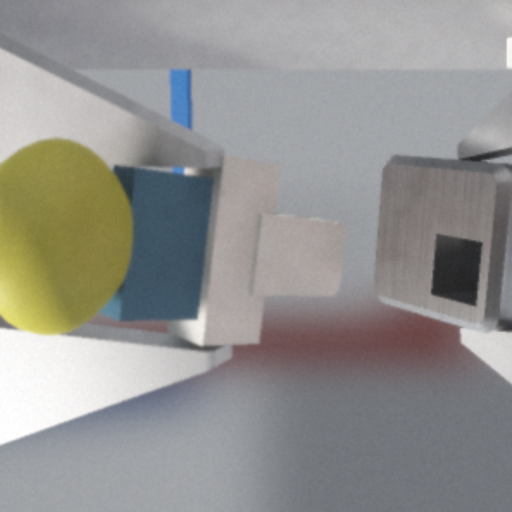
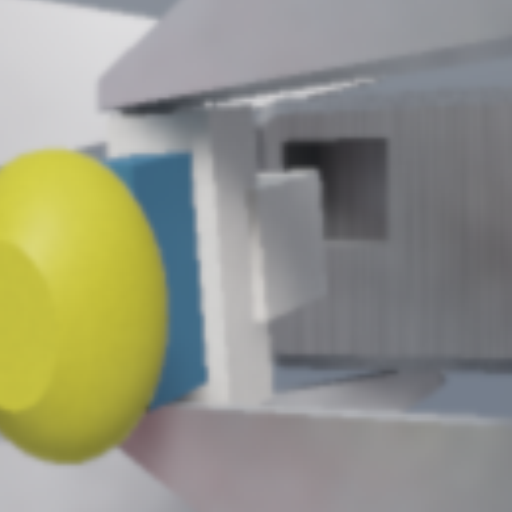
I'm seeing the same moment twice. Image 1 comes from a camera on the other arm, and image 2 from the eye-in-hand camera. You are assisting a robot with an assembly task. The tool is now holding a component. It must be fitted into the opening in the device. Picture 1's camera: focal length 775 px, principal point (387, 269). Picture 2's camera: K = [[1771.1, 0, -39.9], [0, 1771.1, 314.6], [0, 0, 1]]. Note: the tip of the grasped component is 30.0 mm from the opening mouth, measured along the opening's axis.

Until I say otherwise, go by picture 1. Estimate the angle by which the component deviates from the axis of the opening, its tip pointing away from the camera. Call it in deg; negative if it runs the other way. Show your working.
If it were straight, the component would be seen about 54° from end-on
It's seen about 49° from end-on
Its back end leans 54 - 49 = 5° nearer to the camera, so its tip points further from the camera
So: 5
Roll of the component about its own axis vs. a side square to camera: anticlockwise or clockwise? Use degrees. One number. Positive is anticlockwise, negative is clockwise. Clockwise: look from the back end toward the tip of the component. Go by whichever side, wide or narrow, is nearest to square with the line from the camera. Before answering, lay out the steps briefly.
Across its tip, its midline runs from (320, 284) to (327, 226)
Square to the camera, that would run from (321, 284) to (325, 226)
So it's rolled about 5° clockwise
So: -5
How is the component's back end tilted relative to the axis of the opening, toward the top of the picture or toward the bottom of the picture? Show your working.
Tip at (323, 255)
50 mm back along its center line: (14, 235)
If it were straight, that would be at (3, 267)
The difference has a component of 30.5 px toward the top of the picture
At about 8.03 px/mm, that's 30.5 / 8.03 = 3.8 mm
Its back end leans asin(3.8 / 50) = 4° that way, so its tip points toward the bottom of the picture
So: up
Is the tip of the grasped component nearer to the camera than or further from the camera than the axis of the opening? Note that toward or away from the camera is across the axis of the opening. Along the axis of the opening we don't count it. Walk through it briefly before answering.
Picture 1: tip at (323, 255), opening at (455, 269)
Picture 2: tip at (273, 231), opening at (334, 192)
Let g be the gap along the axis, d the offset away from picture 1's camera, and s the offset downward in picture 1
s ≈ -3.6 mm
In picture 1 it looks 22.0 mm out along the axis: 0.7 g + 0.72 d + 0.01 s = 22.0
In picture 2 it looks 6.3 mm out along the axis: 0.27 g - 0.95 d + 0.13 s = 6.3
Solving: g = 30.0 mm, d = 1.4 mm
So: further
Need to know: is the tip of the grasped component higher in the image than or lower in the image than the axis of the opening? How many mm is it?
higher, 3.6 mm
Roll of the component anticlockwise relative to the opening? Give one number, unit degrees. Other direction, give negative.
1
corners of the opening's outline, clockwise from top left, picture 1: (436, 233), (482, 242), (476, 306), (430, 294)
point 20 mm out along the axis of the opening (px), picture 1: (376, 274)
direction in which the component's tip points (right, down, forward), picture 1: [0.70, 0.04, 0.72]
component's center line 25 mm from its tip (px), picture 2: (167, 268)
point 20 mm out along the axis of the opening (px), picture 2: (281, 196)
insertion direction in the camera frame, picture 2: [0.47, -0.08, 0.88]
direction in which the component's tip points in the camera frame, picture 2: [0.52, -0.17, 0.84]
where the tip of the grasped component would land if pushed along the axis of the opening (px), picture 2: (354, 220)
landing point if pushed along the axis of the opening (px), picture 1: (449, 251)
